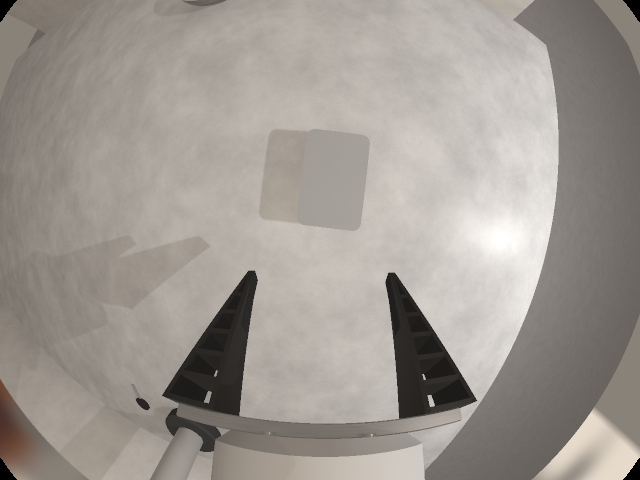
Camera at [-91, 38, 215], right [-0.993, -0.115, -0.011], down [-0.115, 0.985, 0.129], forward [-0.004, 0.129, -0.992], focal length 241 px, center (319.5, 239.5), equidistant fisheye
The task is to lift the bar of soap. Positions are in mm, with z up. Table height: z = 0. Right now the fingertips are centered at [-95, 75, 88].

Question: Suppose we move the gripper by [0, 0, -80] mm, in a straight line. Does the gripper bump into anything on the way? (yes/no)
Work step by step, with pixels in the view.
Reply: Path of the gripper's tip: [321, 277] to [322, 251]
Height above the table: 88 mm to 8 mm
Nothing is in the way.
Answer: no

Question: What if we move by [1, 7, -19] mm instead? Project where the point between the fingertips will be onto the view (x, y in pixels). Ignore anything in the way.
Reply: [319, 279]

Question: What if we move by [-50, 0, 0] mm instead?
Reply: [406, 285]

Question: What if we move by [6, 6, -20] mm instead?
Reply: [310, 276]

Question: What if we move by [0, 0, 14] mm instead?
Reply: [321, 286]

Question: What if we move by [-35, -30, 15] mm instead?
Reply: [400, 233]

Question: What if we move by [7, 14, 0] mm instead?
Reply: [305, 299]

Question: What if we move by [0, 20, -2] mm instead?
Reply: [317, 308]

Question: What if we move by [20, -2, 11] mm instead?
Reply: [282, 275]
